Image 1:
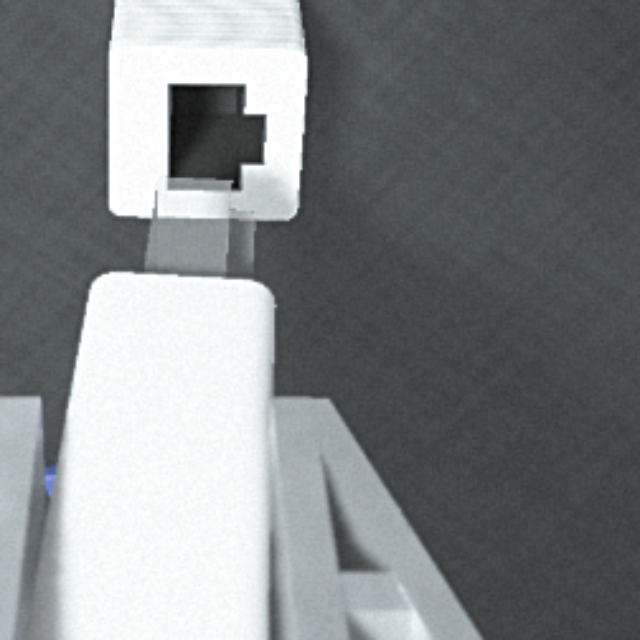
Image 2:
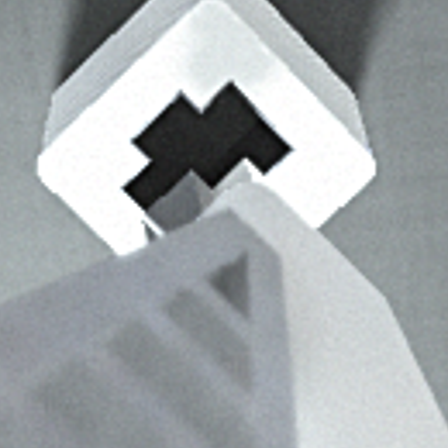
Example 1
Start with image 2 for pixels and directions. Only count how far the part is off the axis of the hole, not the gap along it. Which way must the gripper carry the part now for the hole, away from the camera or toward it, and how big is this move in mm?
Toward the camera, 0.8 mm.
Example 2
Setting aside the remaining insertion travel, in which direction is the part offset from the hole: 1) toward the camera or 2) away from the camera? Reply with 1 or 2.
2
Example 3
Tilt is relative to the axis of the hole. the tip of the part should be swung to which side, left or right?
right
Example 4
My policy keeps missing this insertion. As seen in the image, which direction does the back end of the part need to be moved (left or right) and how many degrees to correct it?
Left, 5 degrees
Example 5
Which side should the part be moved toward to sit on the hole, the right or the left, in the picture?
left
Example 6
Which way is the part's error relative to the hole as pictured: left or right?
Right
